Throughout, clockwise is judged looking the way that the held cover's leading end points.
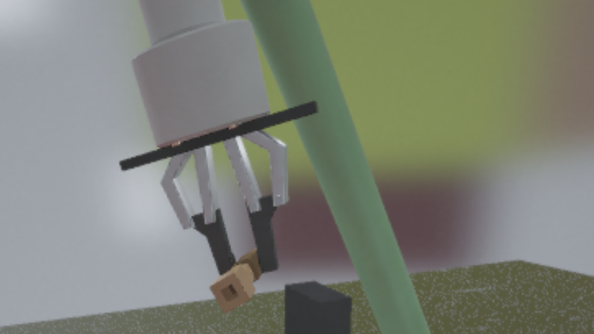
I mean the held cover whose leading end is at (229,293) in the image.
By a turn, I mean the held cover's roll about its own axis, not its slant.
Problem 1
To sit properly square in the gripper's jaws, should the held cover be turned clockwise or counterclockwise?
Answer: counterclockwise
